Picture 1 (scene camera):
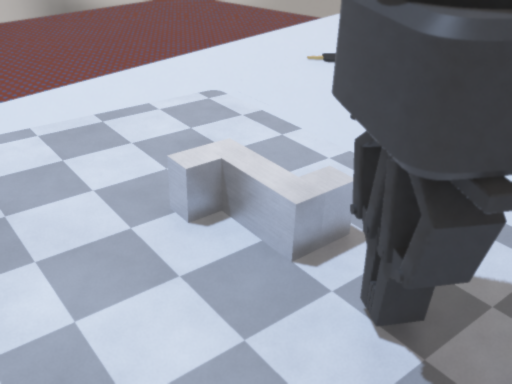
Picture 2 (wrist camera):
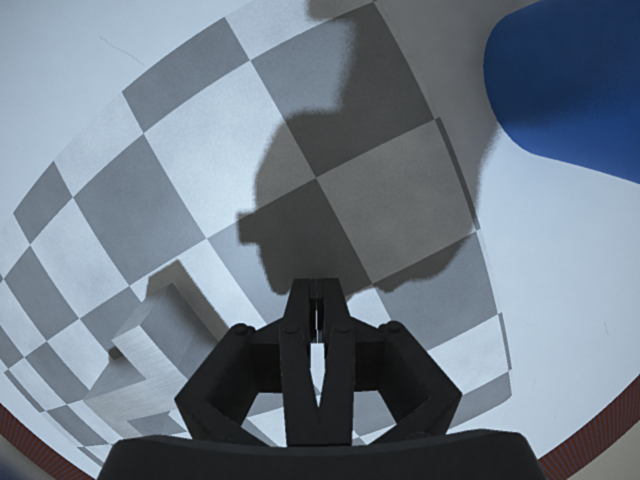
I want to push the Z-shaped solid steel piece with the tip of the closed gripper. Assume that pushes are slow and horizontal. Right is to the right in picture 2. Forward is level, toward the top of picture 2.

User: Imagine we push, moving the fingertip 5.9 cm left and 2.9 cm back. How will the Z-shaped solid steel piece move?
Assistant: It slides along with almost no turn.

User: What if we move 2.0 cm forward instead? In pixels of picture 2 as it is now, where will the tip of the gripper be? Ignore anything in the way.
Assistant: (316, 257)
